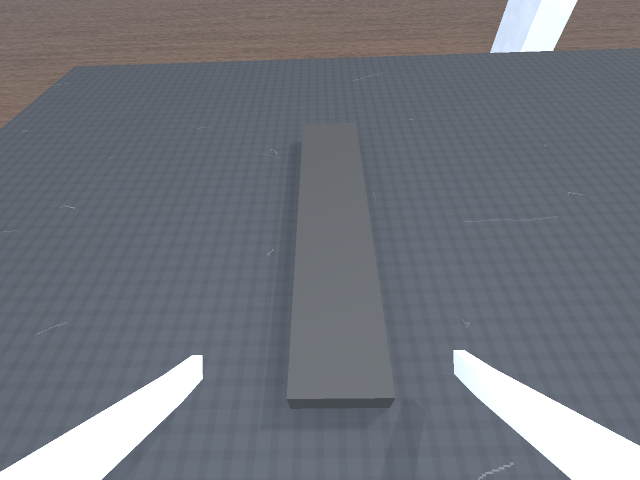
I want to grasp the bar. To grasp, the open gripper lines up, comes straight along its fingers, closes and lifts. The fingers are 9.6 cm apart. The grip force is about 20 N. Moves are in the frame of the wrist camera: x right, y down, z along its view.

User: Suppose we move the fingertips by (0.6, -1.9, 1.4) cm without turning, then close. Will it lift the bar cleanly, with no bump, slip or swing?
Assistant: No

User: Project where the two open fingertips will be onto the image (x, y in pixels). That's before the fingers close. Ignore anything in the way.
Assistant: (228, 309) and (454, 304)
